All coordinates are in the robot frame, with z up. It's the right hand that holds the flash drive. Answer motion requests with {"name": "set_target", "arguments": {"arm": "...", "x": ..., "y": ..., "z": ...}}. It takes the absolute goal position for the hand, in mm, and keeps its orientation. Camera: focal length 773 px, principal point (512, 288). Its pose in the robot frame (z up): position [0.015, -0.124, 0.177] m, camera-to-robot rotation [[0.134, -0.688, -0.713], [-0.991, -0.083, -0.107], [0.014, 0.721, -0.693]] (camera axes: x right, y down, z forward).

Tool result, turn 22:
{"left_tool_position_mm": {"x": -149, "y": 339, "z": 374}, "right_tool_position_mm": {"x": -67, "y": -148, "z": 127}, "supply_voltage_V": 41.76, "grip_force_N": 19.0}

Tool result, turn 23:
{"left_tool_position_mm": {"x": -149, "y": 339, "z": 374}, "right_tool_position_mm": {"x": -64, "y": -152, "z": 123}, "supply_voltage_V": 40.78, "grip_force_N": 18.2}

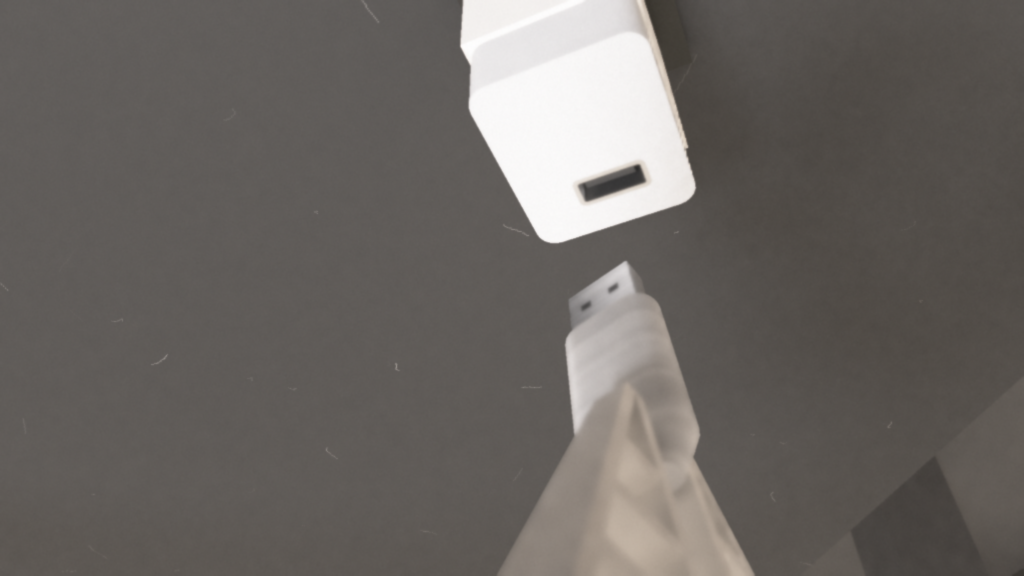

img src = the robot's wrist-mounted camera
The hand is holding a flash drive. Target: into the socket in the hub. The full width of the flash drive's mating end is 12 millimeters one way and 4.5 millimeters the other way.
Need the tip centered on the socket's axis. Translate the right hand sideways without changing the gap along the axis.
{"name": "set_target", "arguments": {"arm": "right", "x": -62, "y": -156, "z": 123}}
